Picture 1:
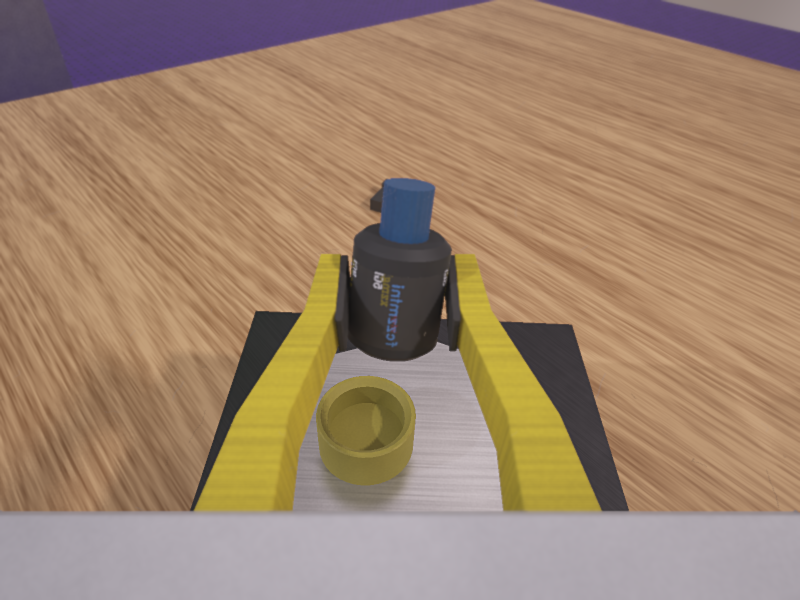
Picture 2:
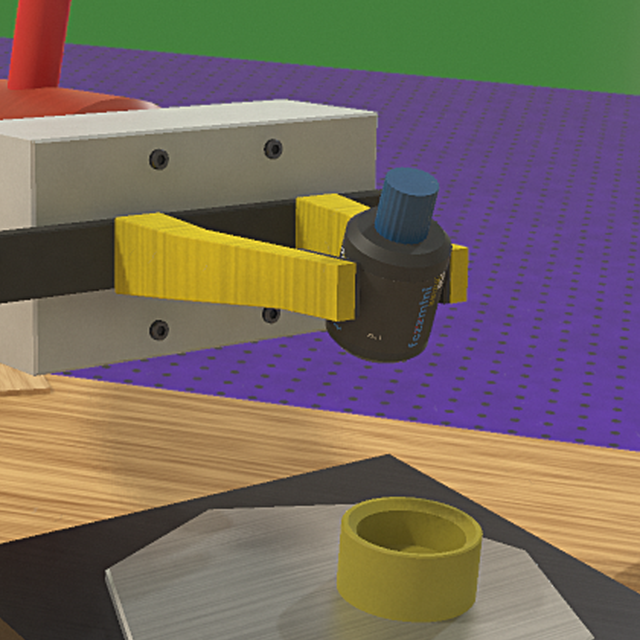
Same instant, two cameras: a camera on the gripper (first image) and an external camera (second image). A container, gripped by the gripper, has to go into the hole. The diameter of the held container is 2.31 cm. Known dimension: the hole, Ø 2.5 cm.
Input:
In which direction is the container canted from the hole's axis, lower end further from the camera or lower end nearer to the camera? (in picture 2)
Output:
further
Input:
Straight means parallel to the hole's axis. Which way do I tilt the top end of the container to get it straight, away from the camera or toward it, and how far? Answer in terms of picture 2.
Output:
Away from the camera, 15 degrees
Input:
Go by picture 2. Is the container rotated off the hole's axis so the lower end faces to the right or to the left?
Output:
left
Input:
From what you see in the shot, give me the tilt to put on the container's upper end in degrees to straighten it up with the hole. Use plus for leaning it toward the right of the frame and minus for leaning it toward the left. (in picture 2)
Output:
-7°
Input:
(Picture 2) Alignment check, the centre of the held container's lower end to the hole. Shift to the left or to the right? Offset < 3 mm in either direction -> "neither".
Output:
right
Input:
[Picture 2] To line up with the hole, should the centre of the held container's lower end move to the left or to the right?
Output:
right
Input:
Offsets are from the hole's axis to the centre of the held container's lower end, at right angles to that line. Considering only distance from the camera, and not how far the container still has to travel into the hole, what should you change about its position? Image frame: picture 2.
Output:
Move it closer to the camera
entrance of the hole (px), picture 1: [366, 413]
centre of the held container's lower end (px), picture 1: [391, 341]
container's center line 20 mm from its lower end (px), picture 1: [399, 269]
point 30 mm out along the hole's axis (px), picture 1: [365, 348]
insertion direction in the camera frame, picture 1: [-0.03, 0.75, 0.66]
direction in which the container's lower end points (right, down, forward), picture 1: [-0.11, 0.90, 0.42]
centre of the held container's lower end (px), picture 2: [375, 337]
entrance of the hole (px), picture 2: [411, 525]
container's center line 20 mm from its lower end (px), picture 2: [392, 262]
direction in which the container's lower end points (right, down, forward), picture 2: [-0.13, 0.81, 0.58]
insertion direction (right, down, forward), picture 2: [-0.04, 0.94, 0.34]
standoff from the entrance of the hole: 43.3 mm
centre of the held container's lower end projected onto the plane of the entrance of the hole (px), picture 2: [360, 515]
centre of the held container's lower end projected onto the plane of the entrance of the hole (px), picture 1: [387, 440]
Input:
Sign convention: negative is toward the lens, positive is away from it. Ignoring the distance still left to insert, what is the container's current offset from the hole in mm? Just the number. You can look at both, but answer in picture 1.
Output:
-10.0
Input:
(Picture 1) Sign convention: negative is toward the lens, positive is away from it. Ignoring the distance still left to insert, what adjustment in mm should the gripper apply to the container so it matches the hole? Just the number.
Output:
10.0
